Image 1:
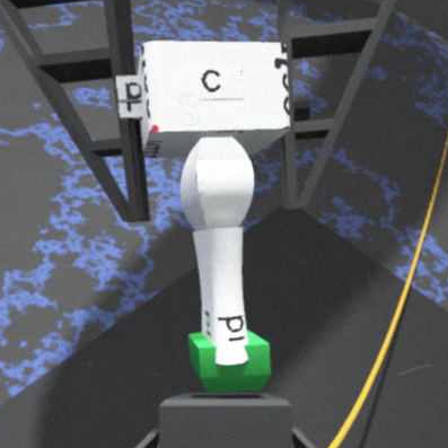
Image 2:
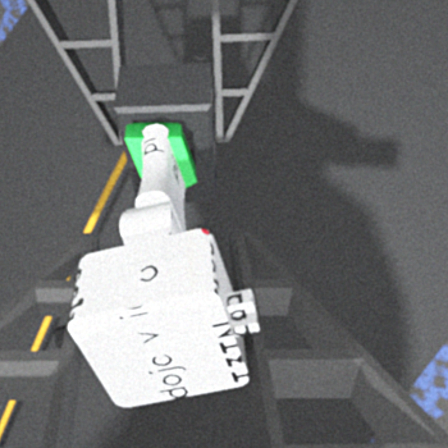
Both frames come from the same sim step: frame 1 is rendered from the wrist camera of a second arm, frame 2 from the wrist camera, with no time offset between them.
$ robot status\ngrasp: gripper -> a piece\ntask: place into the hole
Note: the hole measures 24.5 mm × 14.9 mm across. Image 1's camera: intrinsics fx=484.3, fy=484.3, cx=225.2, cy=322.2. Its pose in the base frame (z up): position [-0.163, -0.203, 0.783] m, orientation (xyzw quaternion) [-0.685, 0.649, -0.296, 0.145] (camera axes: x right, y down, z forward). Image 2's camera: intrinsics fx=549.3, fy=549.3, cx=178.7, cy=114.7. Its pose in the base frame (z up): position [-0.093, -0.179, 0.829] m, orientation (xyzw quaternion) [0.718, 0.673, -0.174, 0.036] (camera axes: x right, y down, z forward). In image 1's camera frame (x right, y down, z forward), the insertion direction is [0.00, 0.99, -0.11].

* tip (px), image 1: [226, 381]
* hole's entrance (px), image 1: [227, 396]
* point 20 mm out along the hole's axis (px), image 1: [227, 304]
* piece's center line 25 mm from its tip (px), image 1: [218, 258]
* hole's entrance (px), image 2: [166, 149]
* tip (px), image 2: [164, 144]
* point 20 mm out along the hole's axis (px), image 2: [163, 215]
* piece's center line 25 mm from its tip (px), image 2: [163, 211]
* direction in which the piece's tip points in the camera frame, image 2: [-0.02, -0.53, 0.85]
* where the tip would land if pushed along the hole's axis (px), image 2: [164, 134]
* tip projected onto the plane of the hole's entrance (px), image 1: [226, 397]
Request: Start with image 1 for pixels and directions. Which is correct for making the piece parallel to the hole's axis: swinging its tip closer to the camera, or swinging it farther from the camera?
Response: closer
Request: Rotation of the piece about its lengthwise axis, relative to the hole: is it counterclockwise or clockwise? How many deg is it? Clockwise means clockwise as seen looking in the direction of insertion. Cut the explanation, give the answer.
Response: 12° counterclockwise
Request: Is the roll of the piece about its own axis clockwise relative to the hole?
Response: no
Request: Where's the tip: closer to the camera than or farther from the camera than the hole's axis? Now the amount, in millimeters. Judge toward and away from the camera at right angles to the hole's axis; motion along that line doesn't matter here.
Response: 6 mm closer
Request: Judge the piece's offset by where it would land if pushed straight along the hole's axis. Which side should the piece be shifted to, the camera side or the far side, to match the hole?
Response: The far side, 6 mm.
